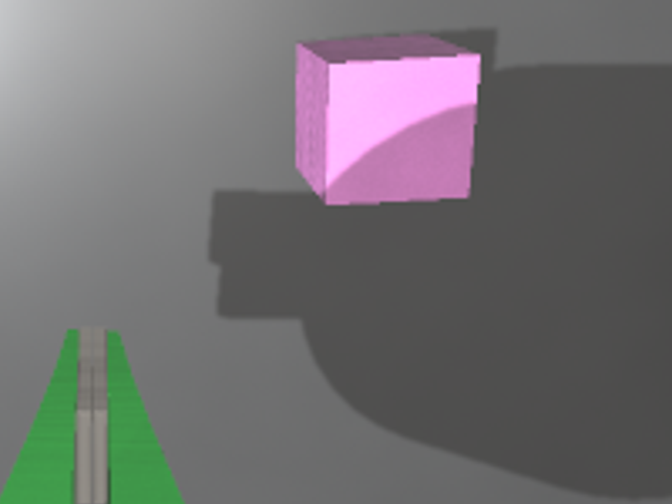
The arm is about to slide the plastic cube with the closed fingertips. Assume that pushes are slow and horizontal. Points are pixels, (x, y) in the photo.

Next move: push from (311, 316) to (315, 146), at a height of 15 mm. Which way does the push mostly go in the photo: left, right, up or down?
up

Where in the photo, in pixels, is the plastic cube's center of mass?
(378, 115)

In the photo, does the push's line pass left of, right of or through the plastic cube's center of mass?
Left of it

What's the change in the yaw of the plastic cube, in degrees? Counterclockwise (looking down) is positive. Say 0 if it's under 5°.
-29
